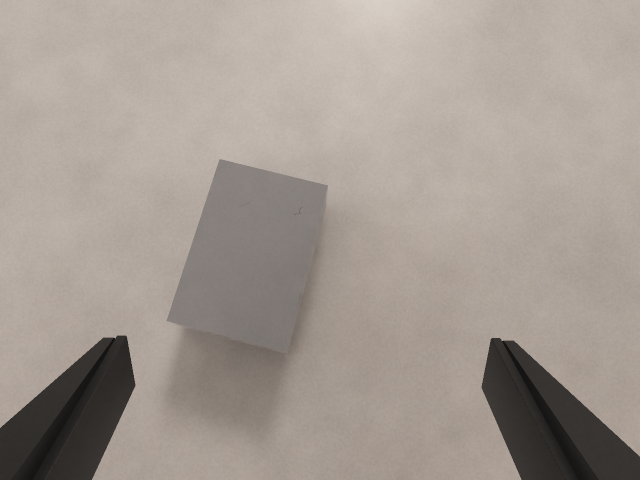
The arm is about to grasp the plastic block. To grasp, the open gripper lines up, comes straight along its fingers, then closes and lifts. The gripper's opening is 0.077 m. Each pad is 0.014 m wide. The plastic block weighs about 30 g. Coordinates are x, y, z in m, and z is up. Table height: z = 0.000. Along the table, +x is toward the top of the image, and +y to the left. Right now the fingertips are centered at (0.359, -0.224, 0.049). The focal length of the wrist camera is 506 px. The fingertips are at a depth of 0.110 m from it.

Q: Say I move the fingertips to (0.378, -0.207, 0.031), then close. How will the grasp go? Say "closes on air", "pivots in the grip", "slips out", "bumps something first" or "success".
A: closes on air

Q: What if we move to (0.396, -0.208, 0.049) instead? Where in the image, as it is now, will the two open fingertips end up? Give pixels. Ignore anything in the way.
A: (79, 195) and (405, 199)

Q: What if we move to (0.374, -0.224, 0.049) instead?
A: (138, 292) and (479, 295)
